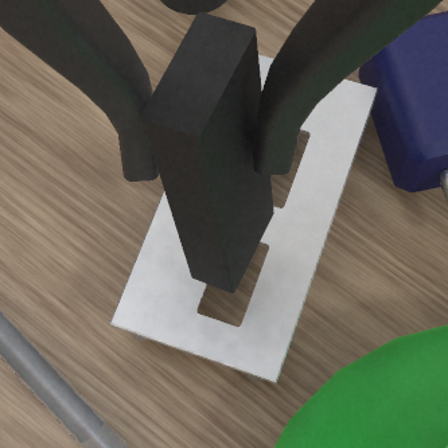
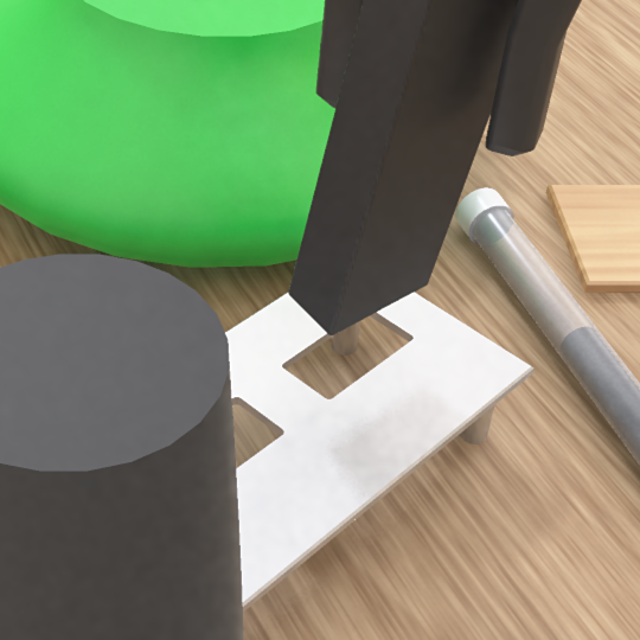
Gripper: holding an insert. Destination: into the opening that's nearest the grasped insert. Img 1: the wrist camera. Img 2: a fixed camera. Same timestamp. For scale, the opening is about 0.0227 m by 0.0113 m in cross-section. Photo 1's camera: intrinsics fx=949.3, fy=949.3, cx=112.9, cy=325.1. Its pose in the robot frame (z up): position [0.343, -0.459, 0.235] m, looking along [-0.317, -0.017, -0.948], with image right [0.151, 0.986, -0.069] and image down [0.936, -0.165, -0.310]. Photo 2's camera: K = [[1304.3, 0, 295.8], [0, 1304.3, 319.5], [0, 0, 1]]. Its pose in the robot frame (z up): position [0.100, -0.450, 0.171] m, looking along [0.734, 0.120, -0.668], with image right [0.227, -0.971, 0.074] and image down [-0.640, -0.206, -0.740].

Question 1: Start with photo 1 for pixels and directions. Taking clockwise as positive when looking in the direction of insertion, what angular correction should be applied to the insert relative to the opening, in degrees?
-6°
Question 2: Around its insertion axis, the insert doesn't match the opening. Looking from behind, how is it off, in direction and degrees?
Clockwise by 6°
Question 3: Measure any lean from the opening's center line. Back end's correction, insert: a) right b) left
a
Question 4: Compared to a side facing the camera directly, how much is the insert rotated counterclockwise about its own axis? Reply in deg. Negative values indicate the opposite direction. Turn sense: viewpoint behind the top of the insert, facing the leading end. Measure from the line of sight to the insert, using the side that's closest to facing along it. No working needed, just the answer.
-35
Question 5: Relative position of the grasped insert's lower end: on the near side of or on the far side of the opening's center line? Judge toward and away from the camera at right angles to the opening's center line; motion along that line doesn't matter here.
Far side
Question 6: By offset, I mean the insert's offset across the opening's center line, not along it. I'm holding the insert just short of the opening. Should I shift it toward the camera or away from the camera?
I should shift it toward the camera.
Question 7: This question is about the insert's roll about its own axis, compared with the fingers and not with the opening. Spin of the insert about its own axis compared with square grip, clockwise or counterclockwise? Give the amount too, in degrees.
28° clockwise
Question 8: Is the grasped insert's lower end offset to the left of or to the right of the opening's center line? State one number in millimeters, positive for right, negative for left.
-1.2
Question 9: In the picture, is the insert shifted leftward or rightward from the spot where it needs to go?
It's shifted leftward.
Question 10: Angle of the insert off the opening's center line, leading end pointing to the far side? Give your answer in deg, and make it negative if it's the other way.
-2
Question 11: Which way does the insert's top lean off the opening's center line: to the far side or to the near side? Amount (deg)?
2° to the far side
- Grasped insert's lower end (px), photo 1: (232, 244)
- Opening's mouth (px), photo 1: (233, 278)
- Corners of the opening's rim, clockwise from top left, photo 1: (226, 231), (270, 245), (240, 327), (195, 312)
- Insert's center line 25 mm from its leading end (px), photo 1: (222, 191)
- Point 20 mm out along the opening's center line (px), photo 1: (237, 246)
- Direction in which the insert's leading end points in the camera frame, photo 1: [0.20, 0.35, 0.91]
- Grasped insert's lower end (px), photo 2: (359, 288)
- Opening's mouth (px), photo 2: (348, 351)
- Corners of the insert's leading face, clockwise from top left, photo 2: (286, 292), (386, 243), (429, 283), (330, 336)
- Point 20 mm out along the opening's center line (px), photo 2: (361, 262)
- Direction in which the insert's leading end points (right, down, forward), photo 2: [-0.18, 0.66, 0.73]
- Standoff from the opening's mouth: 16.4 mm
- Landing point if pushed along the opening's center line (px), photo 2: (349, 360)
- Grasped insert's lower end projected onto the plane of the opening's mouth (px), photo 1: (229, 270)
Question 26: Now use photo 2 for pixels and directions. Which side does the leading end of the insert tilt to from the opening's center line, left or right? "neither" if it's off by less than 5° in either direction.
Left
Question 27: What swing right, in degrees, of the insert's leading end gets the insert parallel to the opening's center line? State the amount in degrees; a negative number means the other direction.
7
